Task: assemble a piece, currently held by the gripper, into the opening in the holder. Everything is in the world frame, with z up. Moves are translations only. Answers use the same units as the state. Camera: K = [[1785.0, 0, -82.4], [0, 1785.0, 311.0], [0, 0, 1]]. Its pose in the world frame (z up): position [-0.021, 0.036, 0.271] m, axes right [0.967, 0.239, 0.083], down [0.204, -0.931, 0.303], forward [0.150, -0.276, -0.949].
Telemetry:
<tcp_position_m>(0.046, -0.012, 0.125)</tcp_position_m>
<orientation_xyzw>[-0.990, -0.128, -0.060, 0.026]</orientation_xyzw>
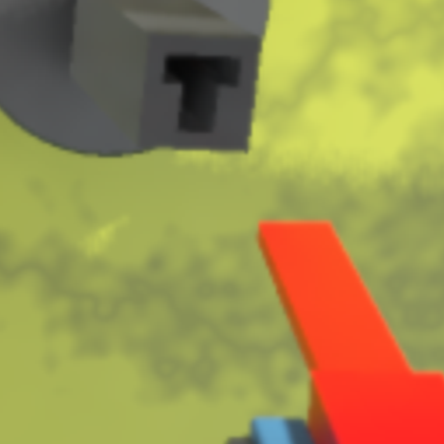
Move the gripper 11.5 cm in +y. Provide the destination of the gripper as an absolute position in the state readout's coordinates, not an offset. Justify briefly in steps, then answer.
Now at (0.046, -0.012, 0.125)
Move by (0.000, 0.115, 0.000)
x: 0.046 + 0.000 = 0.046
y: -0.012 + 0.115 = 0.103
z: 0.125 + 0.000 = 0.125
Final answer: (0.046, 0.103, 0.125)
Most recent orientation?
[-0.990, -0.128, -0.060, 0.026]
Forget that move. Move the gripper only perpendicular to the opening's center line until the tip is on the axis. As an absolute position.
(0.033, 0.003, 0.125)
